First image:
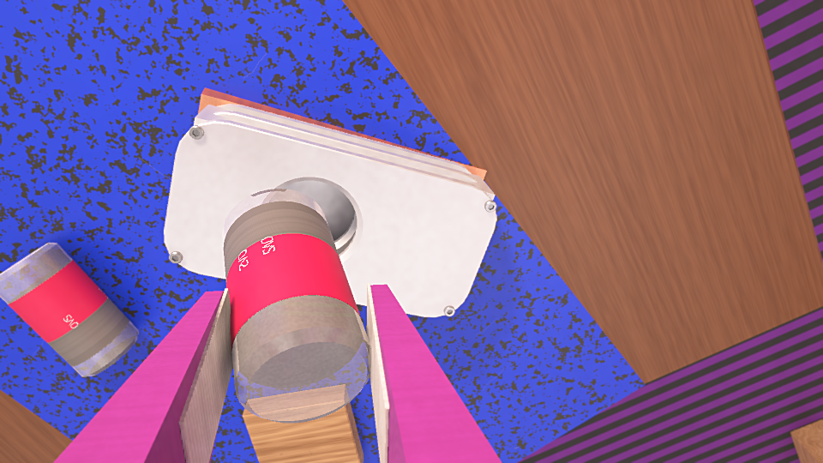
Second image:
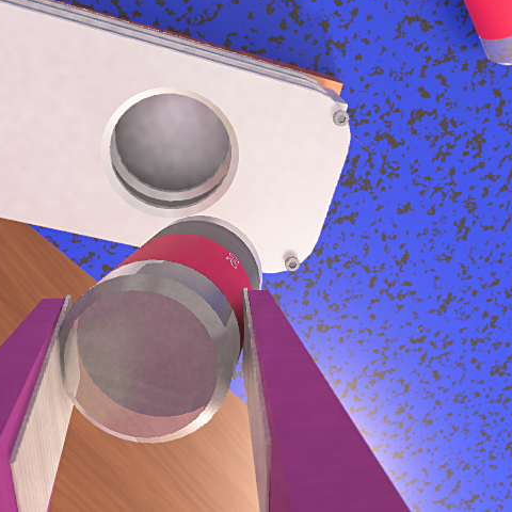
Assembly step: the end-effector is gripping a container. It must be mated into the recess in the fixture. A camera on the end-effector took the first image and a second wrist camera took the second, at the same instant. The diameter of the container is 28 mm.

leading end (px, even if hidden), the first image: (275, 228)
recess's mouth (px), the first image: (310, 226)
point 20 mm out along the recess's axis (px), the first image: (308, 251)
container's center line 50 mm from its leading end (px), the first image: (305, 367)
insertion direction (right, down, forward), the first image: [-0.13, -0.40, 0.91]
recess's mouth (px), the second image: (171, 155)
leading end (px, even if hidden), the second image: (203, 272)
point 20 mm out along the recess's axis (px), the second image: (168, 178)
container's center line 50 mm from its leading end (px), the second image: (148, 354)
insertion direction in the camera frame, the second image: [-0.13, -0.37, 0.92]
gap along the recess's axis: 39 mm
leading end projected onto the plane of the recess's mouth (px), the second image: (201, 211)
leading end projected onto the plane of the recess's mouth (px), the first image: (284, 182)
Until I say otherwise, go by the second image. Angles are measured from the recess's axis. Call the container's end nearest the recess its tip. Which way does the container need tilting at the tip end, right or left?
Left
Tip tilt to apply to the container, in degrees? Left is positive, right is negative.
+11.5°
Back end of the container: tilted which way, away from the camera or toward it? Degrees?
Toward the camera, 11.3°
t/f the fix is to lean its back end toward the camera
false
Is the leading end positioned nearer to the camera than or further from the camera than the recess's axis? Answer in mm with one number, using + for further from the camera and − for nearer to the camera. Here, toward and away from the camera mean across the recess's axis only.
+17
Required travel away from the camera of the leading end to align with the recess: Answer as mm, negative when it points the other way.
-17
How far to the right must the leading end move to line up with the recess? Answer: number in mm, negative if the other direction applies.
-9
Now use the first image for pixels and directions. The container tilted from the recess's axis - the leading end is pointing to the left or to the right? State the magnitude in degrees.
left, 12.6 degrees
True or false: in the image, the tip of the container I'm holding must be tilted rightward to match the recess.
True
